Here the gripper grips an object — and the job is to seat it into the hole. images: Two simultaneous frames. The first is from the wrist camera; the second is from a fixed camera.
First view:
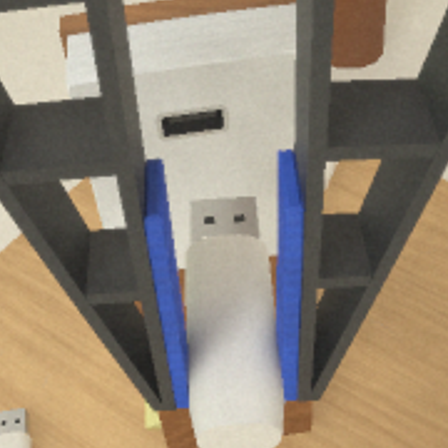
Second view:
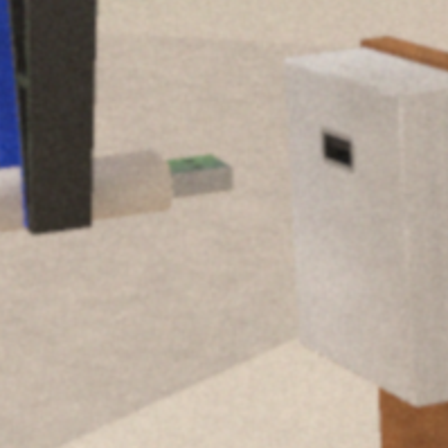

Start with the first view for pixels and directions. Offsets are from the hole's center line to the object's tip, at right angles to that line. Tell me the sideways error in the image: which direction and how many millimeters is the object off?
Right, 3.0 mm
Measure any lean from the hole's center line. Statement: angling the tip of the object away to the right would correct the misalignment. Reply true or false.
false
